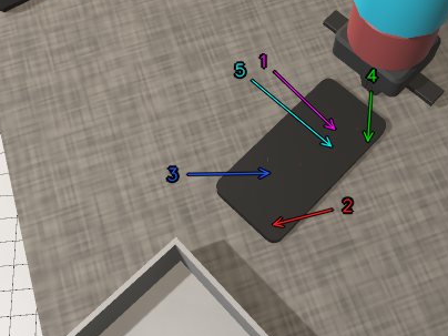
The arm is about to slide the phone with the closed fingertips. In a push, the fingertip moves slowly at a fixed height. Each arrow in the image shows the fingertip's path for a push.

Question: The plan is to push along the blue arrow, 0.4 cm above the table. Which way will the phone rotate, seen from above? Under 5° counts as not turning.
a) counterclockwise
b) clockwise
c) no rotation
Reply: a
